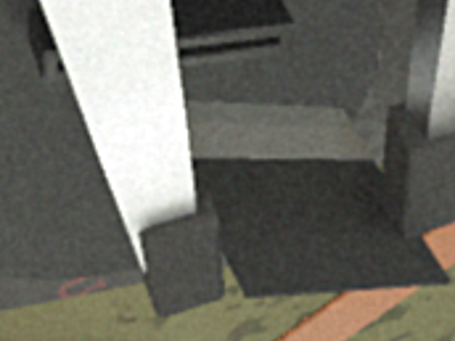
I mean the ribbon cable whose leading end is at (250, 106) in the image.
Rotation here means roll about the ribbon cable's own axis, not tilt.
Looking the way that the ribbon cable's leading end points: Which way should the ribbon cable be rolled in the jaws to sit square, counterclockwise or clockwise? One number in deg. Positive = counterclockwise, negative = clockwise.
27

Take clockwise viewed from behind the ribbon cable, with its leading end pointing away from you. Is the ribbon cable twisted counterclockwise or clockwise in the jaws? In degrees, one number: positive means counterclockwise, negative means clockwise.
-27
